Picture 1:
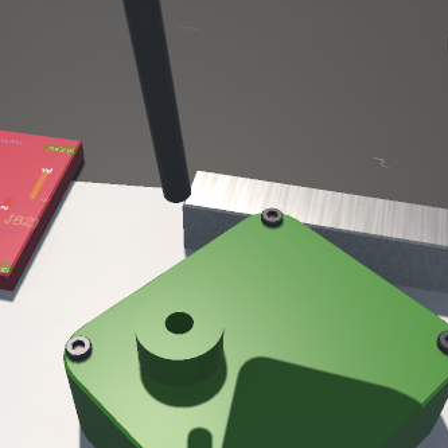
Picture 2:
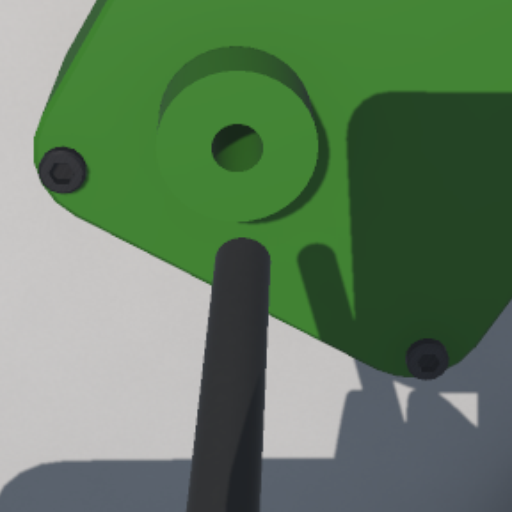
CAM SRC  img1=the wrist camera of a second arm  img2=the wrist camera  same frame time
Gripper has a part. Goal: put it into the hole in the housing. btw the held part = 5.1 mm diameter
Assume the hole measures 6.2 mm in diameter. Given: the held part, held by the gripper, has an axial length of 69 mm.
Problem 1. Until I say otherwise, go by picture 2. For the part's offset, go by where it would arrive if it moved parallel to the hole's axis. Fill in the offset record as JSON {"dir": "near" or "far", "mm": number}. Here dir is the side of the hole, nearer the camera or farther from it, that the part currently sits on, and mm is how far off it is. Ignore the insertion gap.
{"dir": "near", "mm": 2}

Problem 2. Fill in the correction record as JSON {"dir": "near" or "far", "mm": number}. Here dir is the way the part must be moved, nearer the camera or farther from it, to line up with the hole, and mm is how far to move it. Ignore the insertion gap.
{"dir": "far", "mm": 2}

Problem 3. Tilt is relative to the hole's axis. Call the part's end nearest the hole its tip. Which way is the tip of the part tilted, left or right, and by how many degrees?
Right, 3.8 degrees

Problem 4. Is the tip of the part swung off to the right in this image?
Yes.

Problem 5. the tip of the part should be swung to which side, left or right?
left

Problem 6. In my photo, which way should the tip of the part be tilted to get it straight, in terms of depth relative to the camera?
Away from the camera

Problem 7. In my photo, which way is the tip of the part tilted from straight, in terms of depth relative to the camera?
Toward the camera

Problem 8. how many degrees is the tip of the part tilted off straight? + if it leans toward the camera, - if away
+6.6°
